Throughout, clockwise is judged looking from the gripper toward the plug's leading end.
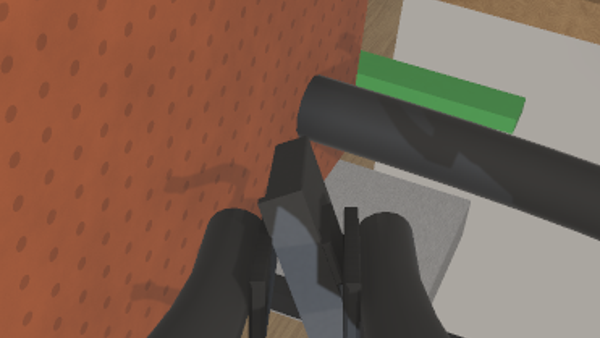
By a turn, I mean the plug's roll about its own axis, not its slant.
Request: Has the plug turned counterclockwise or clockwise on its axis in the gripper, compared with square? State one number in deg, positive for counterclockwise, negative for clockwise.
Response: +20
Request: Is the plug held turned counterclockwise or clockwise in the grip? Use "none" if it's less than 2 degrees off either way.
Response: Counterclockwise
